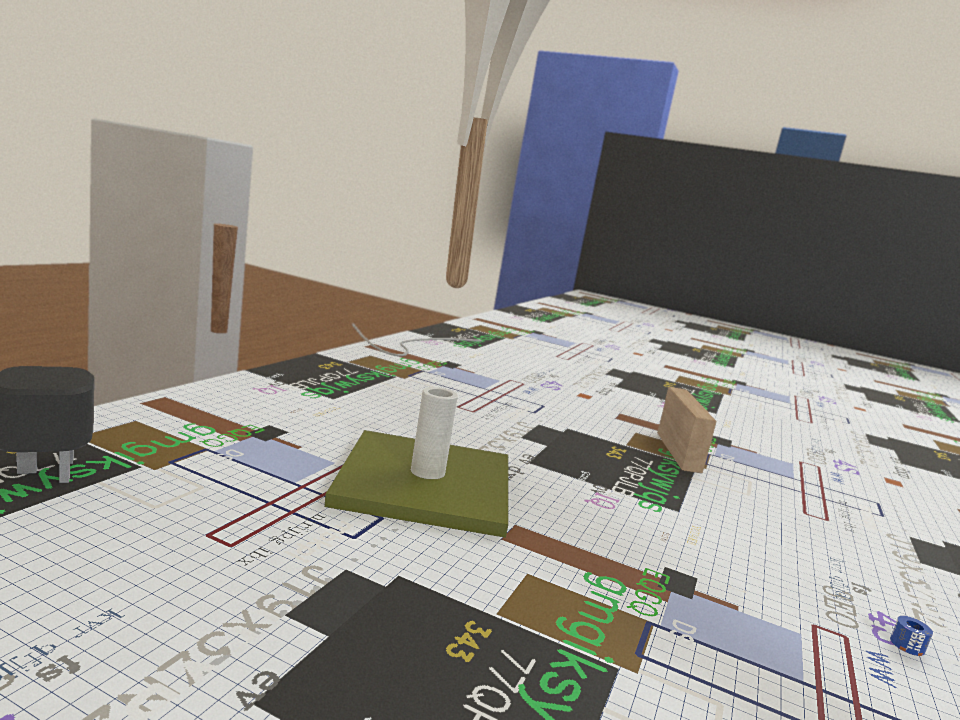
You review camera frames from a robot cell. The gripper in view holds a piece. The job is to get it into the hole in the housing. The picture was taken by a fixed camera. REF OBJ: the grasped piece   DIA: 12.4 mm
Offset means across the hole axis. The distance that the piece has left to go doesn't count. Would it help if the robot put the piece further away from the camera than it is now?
No
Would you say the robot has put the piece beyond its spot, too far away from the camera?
Yes
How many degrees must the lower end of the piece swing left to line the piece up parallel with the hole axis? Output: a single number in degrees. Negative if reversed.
2.1
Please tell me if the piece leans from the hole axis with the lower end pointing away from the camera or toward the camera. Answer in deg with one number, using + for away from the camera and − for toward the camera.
1.7
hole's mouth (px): [440, 392]
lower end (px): [455, 288]
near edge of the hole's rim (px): [439, 396]
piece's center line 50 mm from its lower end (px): [466, 196]
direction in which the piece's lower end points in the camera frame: [-0.13, 0.95, 0.29]
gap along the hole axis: 60.5 mm
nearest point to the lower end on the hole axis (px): [456, 289]
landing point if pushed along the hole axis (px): [439, 390]
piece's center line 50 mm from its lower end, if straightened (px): [469, 196]
